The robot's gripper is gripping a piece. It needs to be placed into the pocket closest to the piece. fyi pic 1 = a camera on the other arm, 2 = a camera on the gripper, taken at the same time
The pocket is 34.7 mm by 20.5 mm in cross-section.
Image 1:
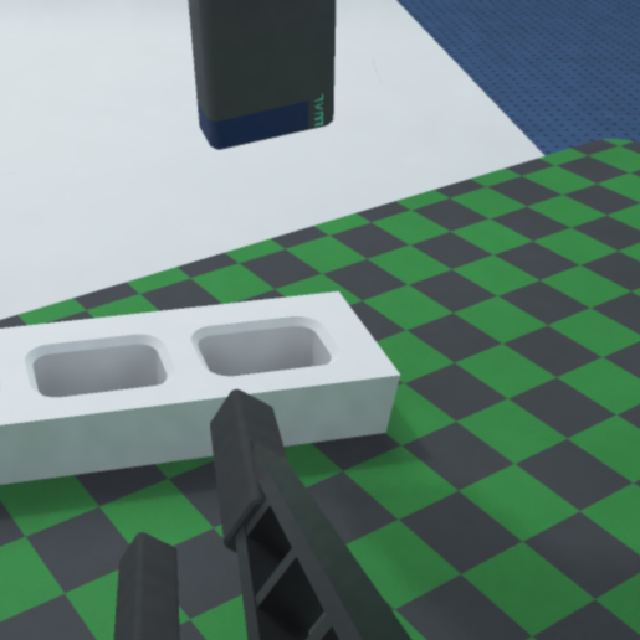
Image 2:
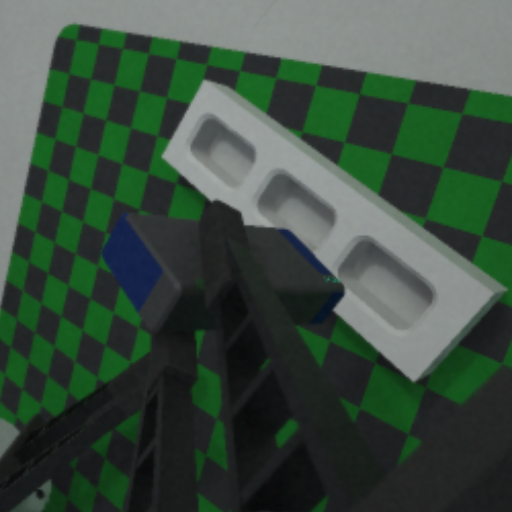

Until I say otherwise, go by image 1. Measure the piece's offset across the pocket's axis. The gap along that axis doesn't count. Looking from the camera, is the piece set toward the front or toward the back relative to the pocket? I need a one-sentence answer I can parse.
It is set toward the back.
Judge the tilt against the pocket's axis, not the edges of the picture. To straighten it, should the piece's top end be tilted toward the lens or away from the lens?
Away from the lens, 5.8 degrees.
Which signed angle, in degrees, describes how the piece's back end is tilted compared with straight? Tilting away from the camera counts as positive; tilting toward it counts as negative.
-5.8°
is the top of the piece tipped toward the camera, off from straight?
yes
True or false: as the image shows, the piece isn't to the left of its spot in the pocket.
False
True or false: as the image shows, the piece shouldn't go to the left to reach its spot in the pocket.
True
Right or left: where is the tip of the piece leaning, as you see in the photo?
right
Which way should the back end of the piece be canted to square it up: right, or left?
It should be canted right.
